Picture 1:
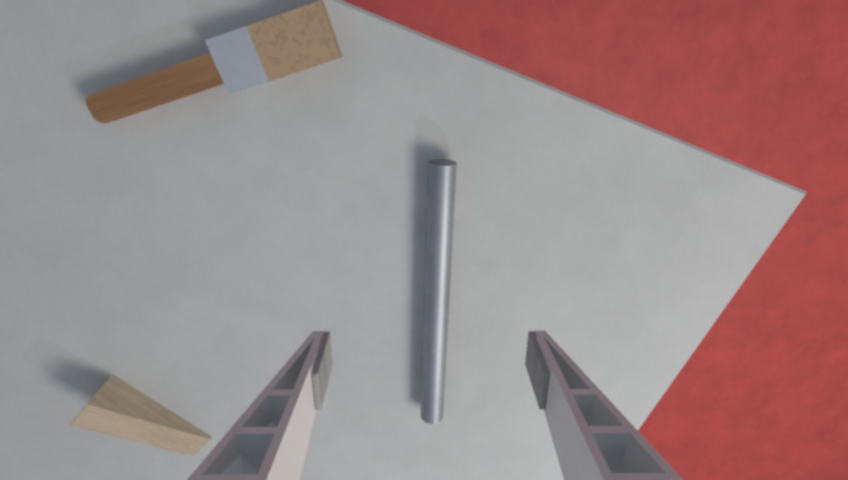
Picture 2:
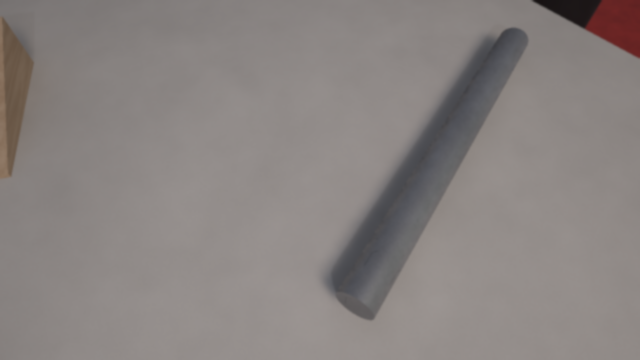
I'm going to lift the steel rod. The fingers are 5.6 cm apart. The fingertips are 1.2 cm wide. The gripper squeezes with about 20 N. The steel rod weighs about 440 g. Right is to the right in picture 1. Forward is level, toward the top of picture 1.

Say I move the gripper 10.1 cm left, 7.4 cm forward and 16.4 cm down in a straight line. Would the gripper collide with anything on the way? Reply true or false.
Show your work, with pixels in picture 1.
Path of the gripper's tip: [429, 347] to [236, 52]
Height above the table: 20.0 cm to 3.6 cm
Nothing is in the way.
Answer: false
